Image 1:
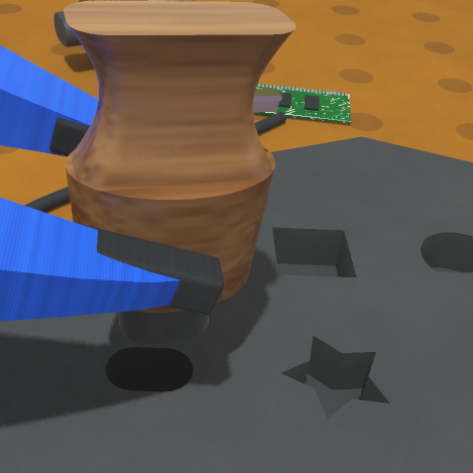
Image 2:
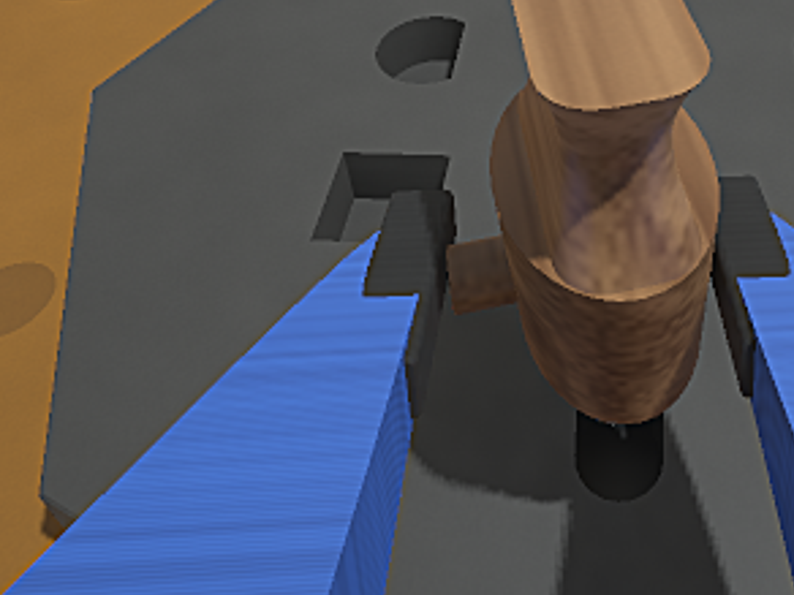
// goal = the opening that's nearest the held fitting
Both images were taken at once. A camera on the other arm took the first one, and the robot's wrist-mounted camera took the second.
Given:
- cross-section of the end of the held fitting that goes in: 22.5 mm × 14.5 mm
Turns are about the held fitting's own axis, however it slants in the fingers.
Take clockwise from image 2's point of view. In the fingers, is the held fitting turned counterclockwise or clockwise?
Counterclockwise
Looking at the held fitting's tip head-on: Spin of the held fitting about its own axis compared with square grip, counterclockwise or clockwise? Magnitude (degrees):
9.7 deg clockwise
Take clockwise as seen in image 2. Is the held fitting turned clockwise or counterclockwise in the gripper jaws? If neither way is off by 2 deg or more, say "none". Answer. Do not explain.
Counterclockwise
